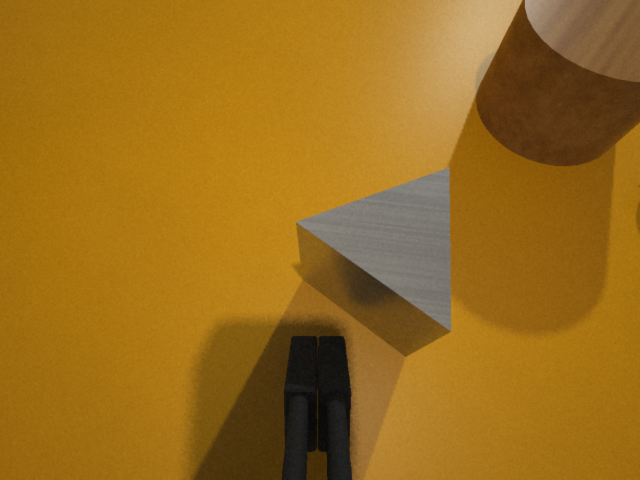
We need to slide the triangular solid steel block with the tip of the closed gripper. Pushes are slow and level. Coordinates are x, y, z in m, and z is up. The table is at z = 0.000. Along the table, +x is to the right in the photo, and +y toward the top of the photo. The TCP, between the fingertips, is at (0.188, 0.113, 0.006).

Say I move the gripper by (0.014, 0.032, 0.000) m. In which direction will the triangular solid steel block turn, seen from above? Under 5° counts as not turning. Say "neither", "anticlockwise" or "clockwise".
clockwise
